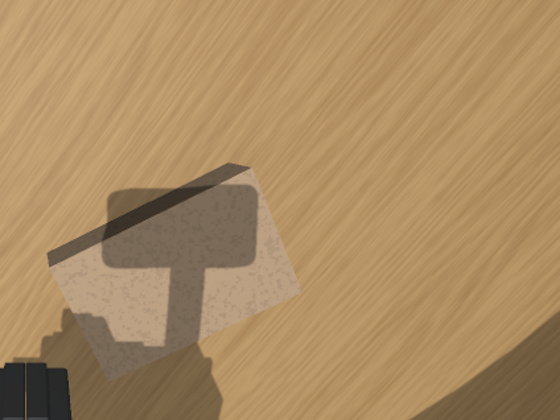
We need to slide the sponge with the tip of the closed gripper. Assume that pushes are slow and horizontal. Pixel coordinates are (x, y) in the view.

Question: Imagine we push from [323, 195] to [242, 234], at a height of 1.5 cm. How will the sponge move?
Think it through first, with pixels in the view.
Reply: In the view, it goes mostly left.
The center of mass is at [169, 271].
The push's line passes through the center of mass.
Pushing left, through the center of mass, slides it with almost no turn.
Answer: It slides along with almost no turn.
